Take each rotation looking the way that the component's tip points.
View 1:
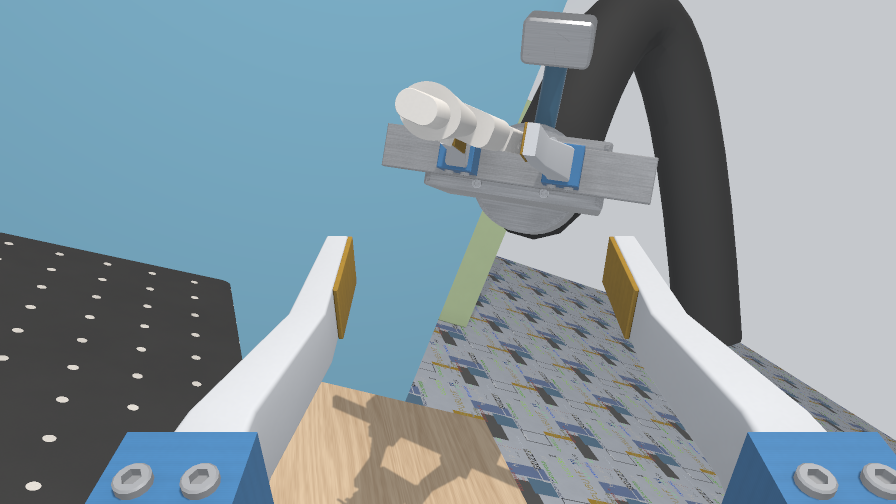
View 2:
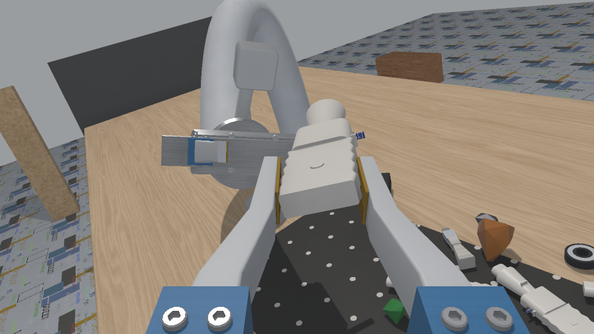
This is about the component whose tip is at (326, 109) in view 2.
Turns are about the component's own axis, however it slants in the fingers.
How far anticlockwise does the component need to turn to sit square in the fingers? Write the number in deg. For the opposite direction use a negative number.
-16
